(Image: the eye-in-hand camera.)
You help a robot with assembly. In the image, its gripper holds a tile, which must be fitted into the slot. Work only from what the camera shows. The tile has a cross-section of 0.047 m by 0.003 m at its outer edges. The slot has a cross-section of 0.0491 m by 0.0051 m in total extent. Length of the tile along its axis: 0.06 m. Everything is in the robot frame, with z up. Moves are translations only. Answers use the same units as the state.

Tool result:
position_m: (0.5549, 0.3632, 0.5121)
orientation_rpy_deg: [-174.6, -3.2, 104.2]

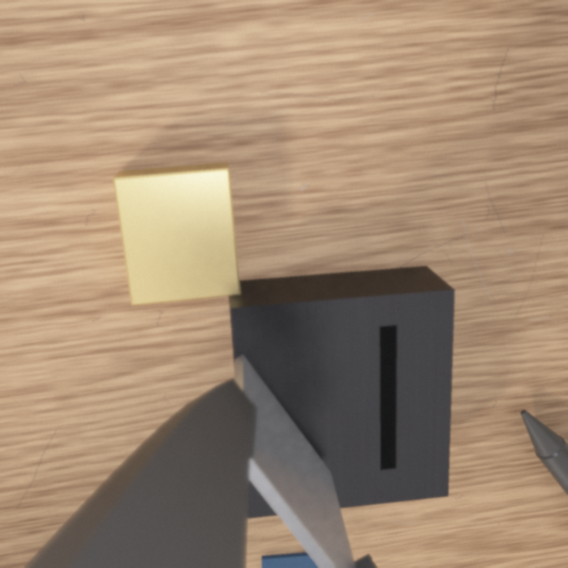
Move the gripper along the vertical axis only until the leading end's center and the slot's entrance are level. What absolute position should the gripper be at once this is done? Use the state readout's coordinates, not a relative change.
(0.5549, 0.3632, 0.5099)
